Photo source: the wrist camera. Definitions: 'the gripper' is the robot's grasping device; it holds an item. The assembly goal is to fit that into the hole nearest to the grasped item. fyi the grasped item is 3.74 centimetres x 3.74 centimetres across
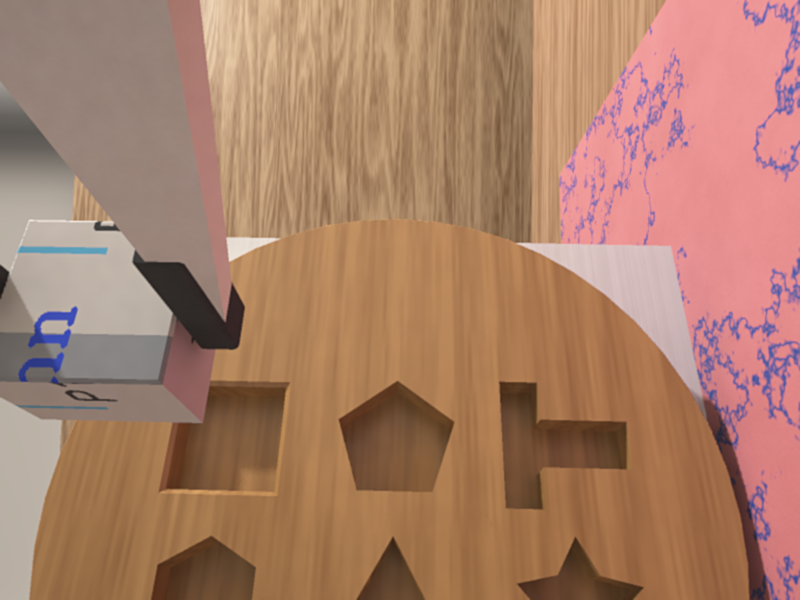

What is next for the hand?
It's lined up and straight, so slide it straight in.
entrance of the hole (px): (227, 435)
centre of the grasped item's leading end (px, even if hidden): (141, 347)
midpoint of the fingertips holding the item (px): (121, 324)
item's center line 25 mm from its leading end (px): (94, 300)
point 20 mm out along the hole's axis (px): (211, 419)
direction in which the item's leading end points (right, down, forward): [0.01, 0.46, 0.89]
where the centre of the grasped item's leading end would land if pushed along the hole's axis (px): (226, 435)
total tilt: 0.4°
